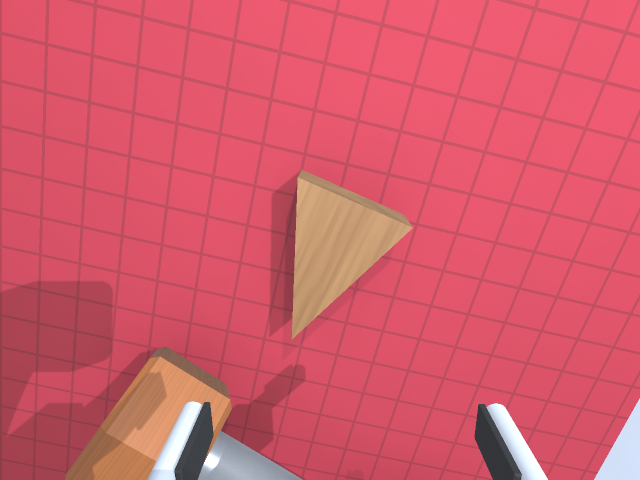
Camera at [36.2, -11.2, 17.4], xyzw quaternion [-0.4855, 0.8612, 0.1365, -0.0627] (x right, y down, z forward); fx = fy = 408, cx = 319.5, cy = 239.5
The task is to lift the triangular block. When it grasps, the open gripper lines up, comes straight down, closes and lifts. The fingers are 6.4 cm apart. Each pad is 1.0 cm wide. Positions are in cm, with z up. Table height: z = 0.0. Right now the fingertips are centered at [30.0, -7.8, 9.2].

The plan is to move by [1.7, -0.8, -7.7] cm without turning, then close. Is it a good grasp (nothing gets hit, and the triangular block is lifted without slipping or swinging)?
Yes

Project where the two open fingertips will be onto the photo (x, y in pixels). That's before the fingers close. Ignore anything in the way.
[255, 246] and [412, 246]

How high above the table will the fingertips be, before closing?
1.6 cm

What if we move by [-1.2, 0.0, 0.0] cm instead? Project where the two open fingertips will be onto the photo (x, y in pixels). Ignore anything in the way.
[240, 452] and [496, 454]
